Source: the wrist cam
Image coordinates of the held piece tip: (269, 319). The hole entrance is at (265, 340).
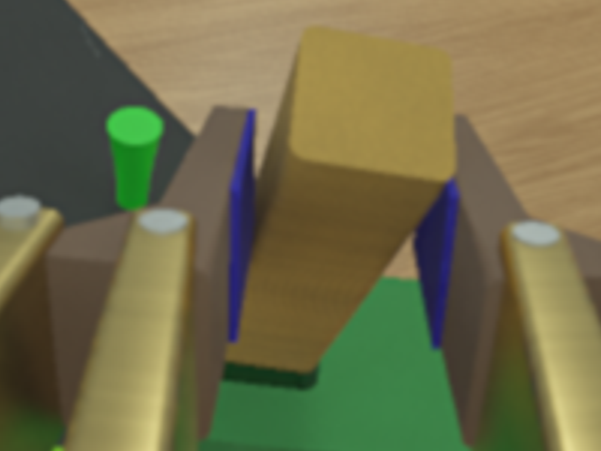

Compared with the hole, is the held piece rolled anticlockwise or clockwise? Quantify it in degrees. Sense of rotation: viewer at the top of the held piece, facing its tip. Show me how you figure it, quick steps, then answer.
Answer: Across its tip, its midline runs from (219, 311) to (318, 326)
Matched to the hole, that would run from (219, 311) to (318, 326)
So it's rolled about 0°
Final answer: 0 degrees

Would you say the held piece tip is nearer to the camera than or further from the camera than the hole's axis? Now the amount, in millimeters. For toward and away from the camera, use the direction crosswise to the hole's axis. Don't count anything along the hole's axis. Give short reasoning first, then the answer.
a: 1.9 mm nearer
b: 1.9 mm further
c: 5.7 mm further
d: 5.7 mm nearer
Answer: Tip at (269, 319), hole at (265, 340)
Gap along the axis ≈ 10.7 mm
Pushed straight in, it lands at (263, 347)
Its miss has a component of 7.1 px nearer to the camera
Scale that way ≈ 3.8 px/mm
Offset = 7.1 / 3.8 = 1.9 mm
Final answer: a

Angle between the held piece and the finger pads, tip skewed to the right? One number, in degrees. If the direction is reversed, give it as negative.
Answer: -10

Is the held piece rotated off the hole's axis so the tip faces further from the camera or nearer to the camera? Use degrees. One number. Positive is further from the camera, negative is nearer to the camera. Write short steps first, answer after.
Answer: If it were straight, the held piece would be seen about 36° from end-on
It's seen about 22° from end-on
Its top leans 36 - 22 = 14° nearer to the camera, so its tip points further from the camera
Final answer: 14

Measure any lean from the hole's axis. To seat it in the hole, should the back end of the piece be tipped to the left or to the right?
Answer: left

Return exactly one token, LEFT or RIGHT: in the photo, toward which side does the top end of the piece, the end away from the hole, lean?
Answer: RIGHT

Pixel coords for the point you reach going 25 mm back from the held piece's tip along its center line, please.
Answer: (292, 273)

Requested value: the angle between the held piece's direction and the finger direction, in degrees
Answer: 54

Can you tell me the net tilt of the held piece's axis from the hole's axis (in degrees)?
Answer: 16
